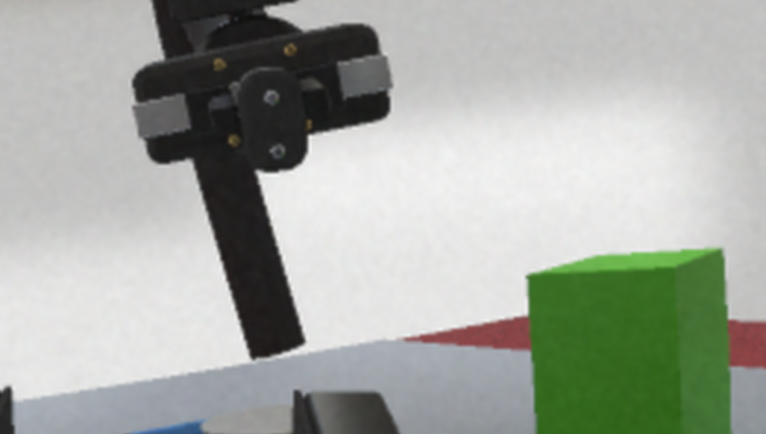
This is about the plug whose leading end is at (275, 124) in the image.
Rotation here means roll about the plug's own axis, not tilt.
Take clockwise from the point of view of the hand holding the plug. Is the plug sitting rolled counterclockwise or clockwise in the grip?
Counterclockwise
